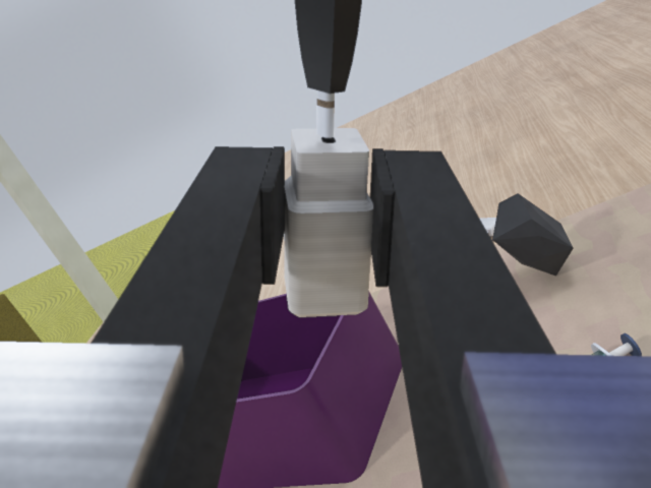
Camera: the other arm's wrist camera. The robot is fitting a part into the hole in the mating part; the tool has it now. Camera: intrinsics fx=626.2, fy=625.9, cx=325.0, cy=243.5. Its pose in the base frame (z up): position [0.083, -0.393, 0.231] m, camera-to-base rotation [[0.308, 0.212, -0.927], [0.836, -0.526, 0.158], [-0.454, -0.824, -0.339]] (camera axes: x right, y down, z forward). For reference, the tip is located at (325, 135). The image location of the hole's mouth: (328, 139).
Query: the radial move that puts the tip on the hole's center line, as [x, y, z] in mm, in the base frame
[-1.8, 1.3, -0.2]

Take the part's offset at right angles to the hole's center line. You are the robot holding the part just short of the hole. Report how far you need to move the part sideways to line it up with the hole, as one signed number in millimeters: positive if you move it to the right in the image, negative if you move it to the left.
+1 mm

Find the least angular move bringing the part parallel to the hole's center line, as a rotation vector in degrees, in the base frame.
[0, 2, -1]

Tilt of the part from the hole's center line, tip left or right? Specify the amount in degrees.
0°

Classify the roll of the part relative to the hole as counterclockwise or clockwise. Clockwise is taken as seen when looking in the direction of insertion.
counterclockwise

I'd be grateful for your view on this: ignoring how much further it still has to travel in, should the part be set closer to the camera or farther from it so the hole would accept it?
farther

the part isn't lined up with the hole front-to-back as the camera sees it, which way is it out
forward, toward the camera

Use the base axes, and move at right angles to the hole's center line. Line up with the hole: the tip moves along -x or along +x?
-x

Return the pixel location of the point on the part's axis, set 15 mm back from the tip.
(326, 50)

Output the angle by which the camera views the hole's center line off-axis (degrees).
73°

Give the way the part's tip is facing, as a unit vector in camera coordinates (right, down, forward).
[-0.02, 0.91, 0.42]

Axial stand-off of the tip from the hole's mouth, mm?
1 mm

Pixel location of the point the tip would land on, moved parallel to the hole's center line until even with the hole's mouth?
(325, 143)

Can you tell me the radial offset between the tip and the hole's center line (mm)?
2 mm
